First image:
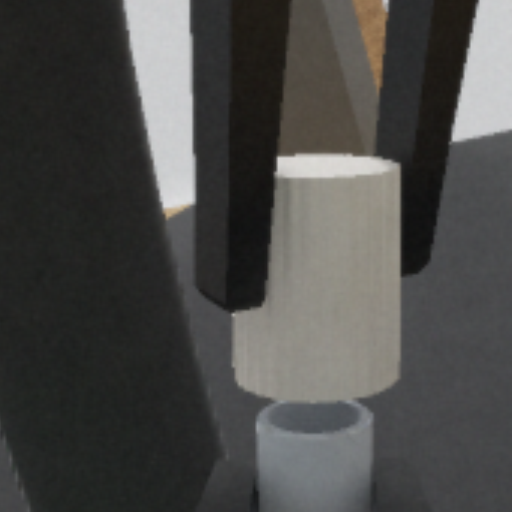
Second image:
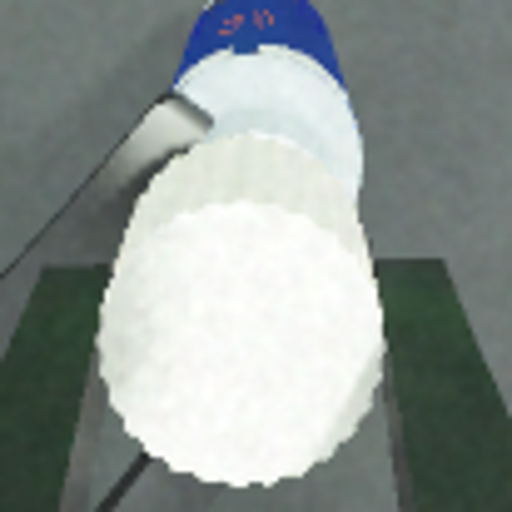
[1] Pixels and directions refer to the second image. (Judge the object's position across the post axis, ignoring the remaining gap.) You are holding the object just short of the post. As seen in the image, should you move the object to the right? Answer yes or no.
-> Yes
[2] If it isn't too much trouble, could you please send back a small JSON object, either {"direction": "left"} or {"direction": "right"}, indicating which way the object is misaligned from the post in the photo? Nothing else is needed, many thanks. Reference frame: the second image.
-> {"direction": "left"}
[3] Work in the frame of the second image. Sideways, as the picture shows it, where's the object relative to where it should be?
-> Too far left
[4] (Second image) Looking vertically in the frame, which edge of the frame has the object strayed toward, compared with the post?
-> The bottom edge
